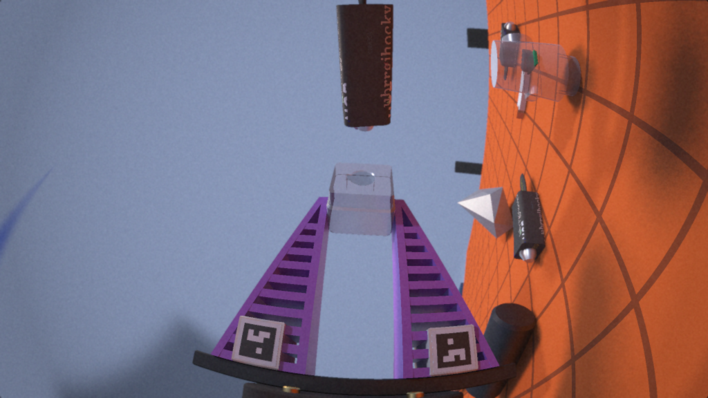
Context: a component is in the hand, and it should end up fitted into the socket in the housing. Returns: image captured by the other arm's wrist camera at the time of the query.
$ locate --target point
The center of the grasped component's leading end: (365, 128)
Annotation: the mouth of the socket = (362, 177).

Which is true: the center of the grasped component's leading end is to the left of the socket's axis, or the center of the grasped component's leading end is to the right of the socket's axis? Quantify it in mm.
0.4 mm right
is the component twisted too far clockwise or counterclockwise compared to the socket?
counterclockwise
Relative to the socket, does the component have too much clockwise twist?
No.
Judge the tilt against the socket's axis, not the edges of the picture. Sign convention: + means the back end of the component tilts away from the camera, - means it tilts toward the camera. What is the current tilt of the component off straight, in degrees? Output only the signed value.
-4
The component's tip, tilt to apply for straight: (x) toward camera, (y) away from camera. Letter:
x
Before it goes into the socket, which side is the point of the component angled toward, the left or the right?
It's angled toward the right.
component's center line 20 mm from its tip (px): (364, 80)
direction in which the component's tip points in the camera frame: [0.04, 0.72, 0.69]
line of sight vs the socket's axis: 55 degrees
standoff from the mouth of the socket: 24.3 mm
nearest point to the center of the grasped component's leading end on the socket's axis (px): (364, 128)
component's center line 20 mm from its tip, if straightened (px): (366, 79)
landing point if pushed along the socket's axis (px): (363, 177)
